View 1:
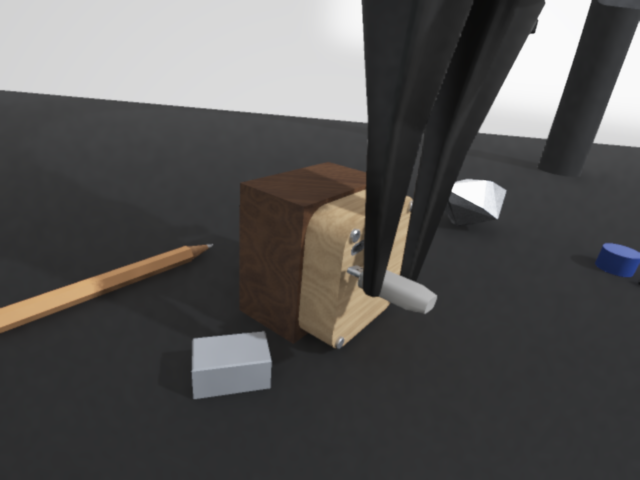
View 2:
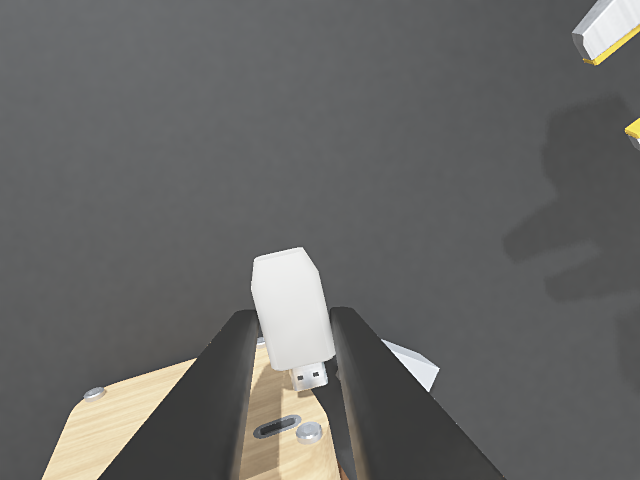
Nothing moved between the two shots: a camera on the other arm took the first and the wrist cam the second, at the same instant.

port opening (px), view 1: (358, 247)
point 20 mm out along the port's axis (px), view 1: (402, 265)

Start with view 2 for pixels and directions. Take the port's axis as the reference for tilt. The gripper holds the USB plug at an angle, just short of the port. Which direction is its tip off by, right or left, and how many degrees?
Right, 1.6 degrees

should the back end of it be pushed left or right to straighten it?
right
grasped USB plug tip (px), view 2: (311, 386)
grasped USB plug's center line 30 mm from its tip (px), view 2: (281, 264)
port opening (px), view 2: (277, 426)

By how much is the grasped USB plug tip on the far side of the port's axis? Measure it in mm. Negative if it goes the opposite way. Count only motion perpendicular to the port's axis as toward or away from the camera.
5.7

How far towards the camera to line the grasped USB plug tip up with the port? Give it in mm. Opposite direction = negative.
5.7
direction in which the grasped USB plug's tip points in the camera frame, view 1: [-0.80, -0.34, 0.49]
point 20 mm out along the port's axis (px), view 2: (258, 343)

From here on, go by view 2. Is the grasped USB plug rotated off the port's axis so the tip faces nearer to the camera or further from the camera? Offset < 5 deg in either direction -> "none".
none
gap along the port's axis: 4.0 mm

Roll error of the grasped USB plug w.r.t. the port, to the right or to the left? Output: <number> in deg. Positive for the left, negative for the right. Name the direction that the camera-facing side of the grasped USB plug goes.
15.1
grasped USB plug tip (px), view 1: (351, 268)
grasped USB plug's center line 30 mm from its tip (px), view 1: (424, 301)
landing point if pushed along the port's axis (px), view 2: (314, 401)
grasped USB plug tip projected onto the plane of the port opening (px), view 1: (343, 265)
